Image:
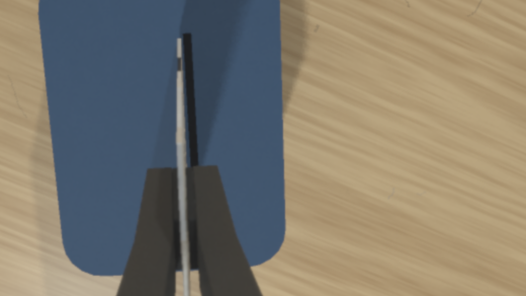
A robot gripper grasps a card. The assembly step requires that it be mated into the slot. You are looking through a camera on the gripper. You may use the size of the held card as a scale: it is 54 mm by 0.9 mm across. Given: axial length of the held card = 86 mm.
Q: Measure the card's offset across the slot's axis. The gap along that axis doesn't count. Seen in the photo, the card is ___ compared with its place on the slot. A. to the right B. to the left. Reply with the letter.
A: B
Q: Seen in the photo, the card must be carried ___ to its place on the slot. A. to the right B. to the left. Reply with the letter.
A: A
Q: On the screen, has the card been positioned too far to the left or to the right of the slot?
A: It has been positioned too far to the left.
